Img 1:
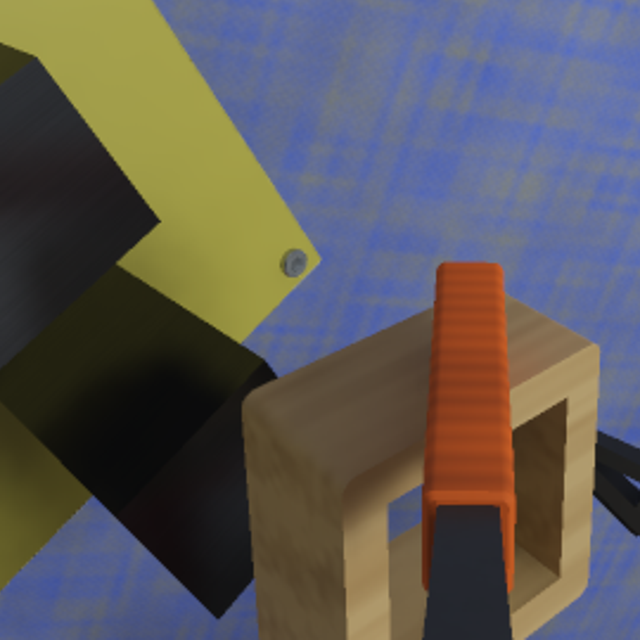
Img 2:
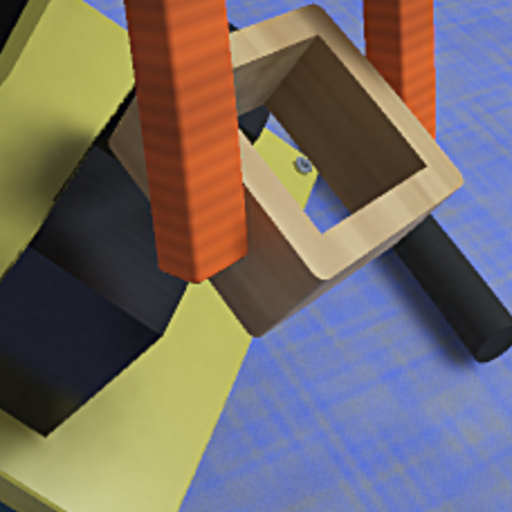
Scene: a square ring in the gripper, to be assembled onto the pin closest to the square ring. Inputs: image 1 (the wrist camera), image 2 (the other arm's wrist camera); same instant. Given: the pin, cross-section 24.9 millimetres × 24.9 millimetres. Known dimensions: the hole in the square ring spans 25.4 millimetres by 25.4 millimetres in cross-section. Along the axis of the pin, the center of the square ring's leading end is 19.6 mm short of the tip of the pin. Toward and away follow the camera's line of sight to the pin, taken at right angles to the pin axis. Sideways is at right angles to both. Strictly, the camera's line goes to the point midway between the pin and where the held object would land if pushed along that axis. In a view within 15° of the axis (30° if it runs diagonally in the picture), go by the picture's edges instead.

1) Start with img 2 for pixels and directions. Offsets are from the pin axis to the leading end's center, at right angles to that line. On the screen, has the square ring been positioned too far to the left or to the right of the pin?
It has been positioned too far to the right.
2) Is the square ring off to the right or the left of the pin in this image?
The right
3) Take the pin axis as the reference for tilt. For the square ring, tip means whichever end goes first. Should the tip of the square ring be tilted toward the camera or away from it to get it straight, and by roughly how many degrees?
Toward the camera, 4°
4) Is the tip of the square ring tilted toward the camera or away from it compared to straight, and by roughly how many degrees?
Away from the camera, 4°
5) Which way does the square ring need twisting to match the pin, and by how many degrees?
Counterclockwise, 27°
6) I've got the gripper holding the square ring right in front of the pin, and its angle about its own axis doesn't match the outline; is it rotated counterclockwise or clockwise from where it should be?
It's rotated 27° clockwise from where it should be.
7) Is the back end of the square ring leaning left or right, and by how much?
Left, 3°
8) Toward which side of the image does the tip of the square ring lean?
Right
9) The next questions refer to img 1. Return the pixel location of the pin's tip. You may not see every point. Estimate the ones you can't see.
(241, 491)
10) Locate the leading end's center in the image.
(379, 460)
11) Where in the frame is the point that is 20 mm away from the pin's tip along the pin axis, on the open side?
(334, 567)
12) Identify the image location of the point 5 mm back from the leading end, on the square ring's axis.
(406, 482)
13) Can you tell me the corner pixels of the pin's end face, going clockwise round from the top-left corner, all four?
(265, 359), (347, 468), (218, 620), (115, 517)
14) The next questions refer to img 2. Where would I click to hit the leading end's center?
(260, 193)
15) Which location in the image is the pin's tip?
(127, 236)
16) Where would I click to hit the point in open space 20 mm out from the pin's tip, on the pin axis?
(186, 169)
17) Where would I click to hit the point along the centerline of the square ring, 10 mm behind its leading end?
(292, 156)
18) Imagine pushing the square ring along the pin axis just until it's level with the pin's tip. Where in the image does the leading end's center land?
(197, 255)
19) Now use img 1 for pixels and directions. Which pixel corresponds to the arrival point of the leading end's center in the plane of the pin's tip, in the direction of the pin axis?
(286, 397)
